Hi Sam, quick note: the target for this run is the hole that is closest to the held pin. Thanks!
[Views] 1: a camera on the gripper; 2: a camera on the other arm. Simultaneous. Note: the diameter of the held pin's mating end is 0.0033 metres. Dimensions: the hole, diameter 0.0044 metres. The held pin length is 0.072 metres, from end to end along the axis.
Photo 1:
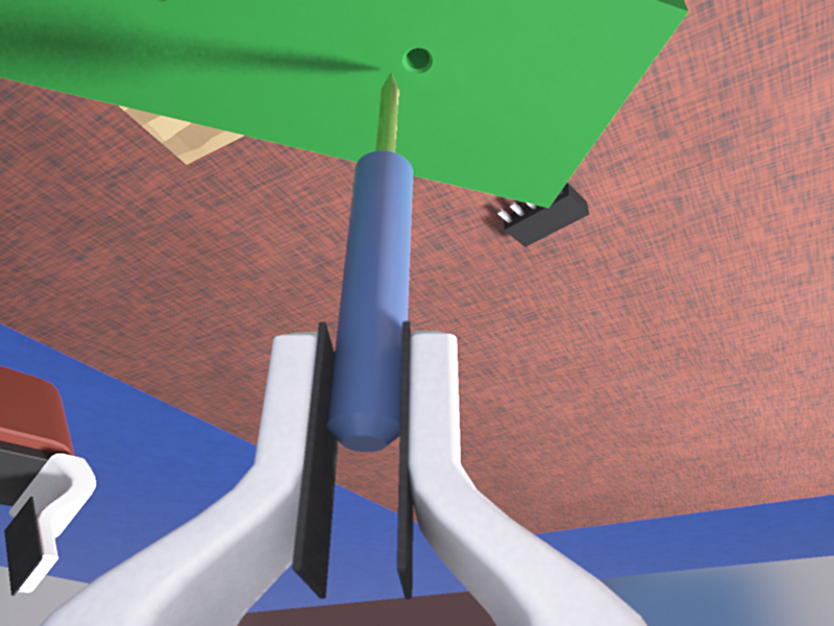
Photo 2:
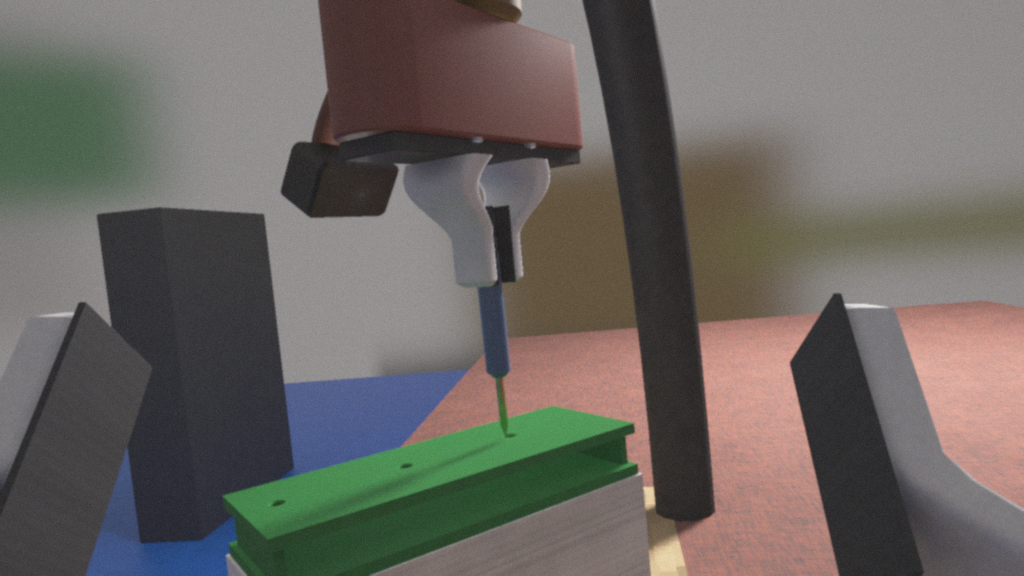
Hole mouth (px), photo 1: (417,60)
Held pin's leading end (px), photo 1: (391,74)
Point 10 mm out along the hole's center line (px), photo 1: (417,95)
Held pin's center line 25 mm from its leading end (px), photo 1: (384,170)
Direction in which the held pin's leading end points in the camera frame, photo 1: [0.02, -0.83, 0.55]
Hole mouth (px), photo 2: (509,435)
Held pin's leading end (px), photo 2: (505,436)
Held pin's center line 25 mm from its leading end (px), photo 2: (498,372)
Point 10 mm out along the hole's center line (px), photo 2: (507,410)
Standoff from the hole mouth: 1 mm
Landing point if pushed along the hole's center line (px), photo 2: (505,439)
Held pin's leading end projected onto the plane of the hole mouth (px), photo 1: (391,69)
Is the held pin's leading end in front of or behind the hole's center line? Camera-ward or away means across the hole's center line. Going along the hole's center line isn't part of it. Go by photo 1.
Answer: Behind
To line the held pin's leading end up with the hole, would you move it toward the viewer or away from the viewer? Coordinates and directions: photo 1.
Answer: Toward
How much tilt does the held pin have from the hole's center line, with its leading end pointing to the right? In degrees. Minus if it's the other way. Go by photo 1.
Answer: 1
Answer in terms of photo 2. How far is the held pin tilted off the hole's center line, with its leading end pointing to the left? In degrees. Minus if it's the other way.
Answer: -1
